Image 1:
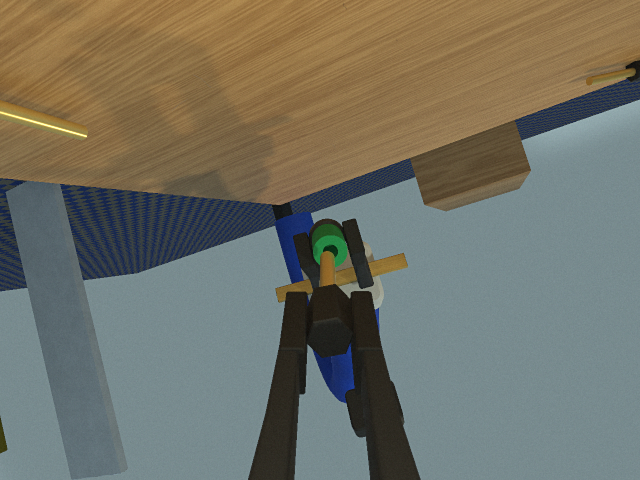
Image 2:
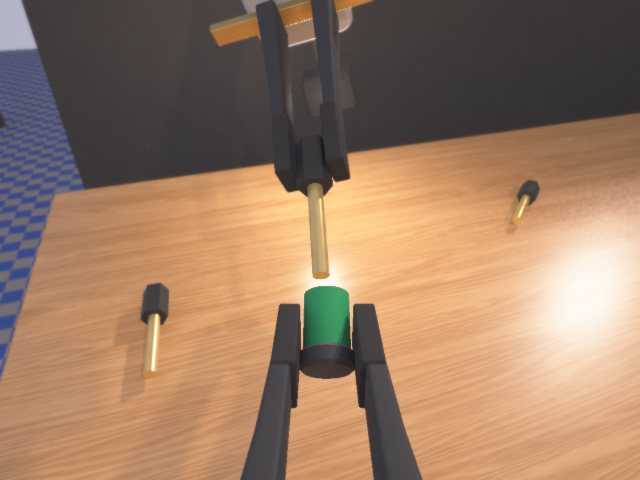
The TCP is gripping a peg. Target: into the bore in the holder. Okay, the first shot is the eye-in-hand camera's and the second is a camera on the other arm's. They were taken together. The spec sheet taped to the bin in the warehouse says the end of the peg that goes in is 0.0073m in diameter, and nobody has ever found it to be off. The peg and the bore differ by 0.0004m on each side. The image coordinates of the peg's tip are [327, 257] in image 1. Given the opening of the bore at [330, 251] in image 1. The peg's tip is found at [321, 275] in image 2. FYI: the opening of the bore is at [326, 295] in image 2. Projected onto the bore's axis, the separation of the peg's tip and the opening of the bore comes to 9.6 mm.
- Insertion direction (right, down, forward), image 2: [0.00, 0.83, -0.55]
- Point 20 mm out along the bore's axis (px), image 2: [326, 253]
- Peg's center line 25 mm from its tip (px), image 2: [317, 225]
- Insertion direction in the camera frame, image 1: [-0.05, -0.29, 0.96]
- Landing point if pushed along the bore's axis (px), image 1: [326, 251]
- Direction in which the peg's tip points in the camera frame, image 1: [0.00, -0.35, 0.94]

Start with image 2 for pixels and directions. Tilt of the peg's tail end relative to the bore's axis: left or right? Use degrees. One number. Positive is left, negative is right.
4

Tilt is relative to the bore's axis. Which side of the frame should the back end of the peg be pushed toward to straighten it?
Right
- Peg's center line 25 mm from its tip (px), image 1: [327, 279]

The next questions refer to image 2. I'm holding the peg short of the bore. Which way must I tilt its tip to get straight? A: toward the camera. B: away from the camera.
A

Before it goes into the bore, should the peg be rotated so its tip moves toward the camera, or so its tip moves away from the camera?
It should be rotated so its tip moves toward the camera.
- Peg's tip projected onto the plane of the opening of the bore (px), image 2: [321, 296]
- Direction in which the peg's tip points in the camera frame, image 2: [0.06, 0.85, -0.52]

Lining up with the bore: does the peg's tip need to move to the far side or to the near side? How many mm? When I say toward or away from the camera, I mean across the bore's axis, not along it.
0.6 mm to the near side

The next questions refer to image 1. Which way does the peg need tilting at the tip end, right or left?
Left

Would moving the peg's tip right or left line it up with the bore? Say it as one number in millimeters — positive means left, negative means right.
-2.2
